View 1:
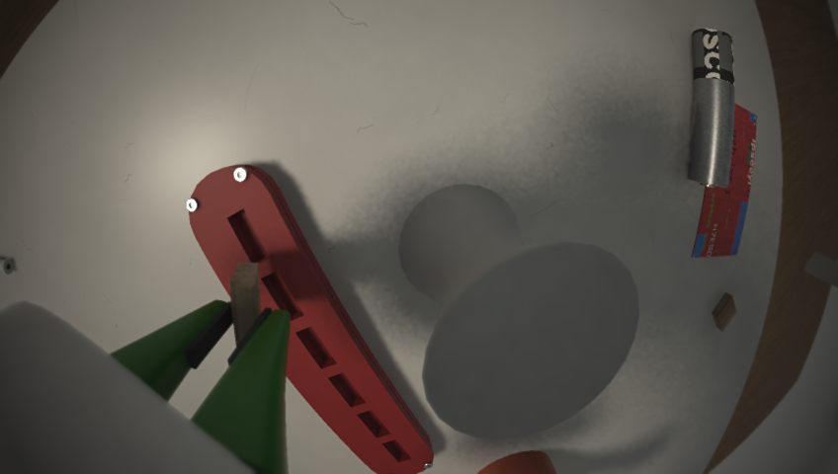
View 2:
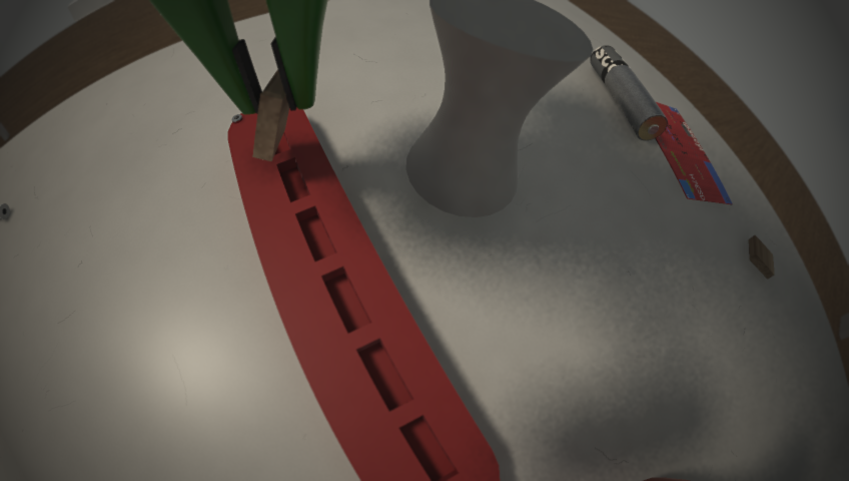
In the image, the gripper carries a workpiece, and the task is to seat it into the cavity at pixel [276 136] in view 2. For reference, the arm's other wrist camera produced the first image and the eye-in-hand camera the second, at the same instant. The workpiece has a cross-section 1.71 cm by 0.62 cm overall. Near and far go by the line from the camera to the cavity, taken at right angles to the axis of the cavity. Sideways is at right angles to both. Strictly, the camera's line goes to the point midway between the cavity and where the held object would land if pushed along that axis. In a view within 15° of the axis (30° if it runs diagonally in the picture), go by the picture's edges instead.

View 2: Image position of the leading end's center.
(269, 144)

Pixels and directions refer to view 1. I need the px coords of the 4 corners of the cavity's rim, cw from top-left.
(226, 218), (243, 208), (270, 258), (253, 266)

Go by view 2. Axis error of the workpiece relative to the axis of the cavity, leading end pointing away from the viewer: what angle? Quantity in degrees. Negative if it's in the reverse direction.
-1

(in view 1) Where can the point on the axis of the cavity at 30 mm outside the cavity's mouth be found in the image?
(204, 276)

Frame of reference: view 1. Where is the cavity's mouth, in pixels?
(248, 238)

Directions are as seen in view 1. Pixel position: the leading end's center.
(249, 290)

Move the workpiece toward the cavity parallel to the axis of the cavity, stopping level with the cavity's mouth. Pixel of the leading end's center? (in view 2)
(275, 163)

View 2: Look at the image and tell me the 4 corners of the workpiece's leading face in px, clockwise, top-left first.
(269, 129), (281, 132), (269, 161), (256, 158)

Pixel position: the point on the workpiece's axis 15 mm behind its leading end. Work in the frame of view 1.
(246, 306)

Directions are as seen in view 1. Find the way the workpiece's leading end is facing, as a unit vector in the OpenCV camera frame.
[-0.42, -0.14, 0.90]

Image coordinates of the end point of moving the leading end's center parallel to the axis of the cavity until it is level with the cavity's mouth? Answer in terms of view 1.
(259, 277)

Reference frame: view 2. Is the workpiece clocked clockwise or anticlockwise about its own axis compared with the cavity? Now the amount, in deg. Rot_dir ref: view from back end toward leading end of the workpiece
29° clockwise

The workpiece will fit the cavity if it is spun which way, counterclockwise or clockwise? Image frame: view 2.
counterclockwise

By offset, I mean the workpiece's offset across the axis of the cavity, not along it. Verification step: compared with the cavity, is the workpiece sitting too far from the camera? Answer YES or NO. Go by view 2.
NO

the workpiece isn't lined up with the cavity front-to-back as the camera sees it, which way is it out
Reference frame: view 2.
forward, toward the camera

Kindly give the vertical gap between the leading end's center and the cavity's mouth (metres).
0.009

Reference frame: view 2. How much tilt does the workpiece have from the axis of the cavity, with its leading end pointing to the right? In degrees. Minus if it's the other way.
-20

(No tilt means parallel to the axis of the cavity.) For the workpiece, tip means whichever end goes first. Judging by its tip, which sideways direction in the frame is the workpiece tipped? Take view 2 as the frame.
Left

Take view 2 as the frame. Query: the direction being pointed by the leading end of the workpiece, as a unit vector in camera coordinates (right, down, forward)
[-0.41, 0.57, 0.71]

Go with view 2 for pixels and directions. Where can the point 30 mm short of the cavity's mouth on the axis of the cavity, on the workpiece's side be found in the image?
(259, 68)

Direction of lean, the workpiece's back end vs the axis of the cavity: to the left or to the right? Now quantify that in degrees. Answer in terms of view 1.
18° right
